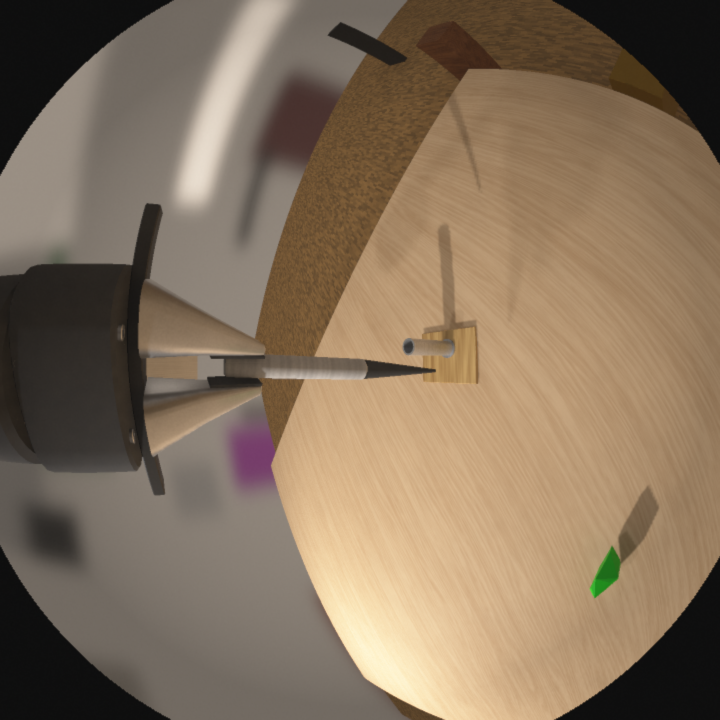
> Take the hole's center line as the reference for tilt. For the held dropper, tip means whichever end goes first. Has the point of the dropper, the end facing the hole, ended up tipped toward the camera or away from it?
Toward the camera
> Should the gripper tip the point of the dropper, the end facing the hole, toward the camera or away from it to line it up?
Away from it
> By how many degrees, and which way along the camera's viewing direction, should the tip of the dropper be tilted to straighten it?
7° away from the camera
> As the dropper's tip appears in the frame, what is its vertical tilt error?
Tip tilted down
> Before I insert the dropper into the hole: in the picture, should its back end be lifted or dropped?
Dropped
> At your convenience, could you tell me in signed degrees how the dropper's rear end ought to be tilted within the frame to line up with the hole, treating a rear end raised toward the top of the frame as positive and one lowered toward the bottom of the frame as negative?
-3°
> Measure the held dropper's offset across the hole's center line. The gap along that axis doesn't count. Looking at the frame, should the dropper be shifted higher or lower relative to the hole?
Higher
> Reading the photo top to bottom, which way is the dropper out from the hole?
Toward the bottom
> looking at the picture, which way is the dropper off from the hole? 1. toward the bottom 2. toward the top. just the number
1
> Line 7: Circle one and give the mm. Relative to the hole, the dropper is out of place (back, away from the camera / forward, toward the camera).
Forward, toward the camera, 41.2 mm
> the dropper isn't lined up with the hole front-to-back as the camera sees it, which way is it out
forward, toward the camera
